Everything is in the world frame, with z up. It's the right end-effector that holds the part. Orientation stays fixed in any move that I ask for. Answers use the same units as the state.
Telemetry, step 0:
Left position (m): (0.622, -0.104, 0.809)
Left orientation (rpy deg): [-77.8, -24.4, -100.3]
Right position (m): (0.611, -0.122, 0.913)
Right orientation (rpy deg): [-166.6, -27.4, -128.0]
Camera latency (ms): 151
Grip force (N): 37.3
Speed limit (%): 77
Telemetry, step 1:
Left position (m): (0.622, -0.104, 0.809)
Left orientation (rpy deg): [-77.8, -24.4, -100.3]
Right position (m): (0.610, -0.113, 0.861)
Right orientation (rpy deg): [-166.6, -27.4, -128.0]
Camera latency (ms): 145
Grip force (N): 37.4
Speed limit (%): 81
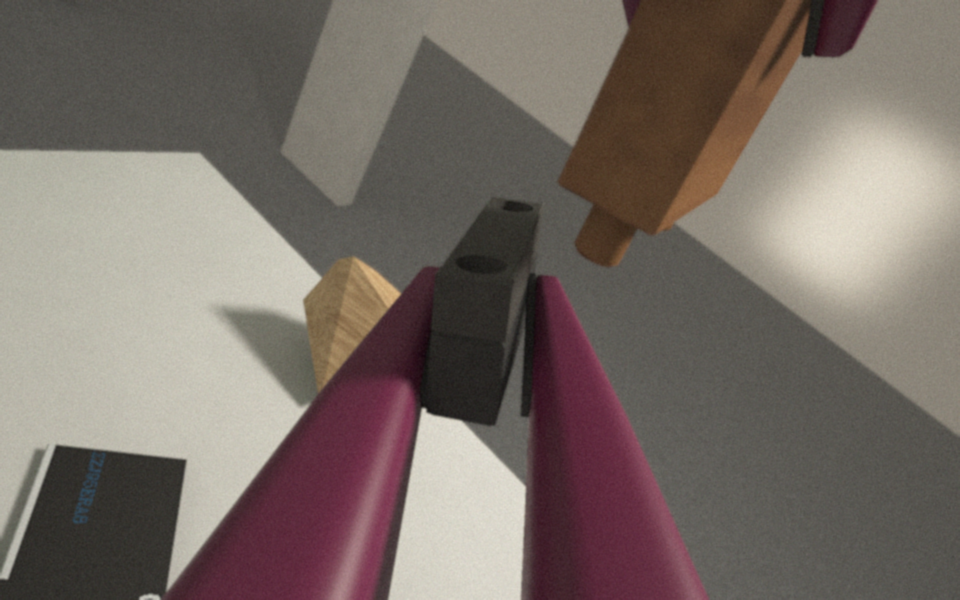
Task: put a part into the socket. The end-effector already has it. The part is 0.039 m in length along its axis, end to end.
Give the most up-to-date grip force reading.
37.4 N
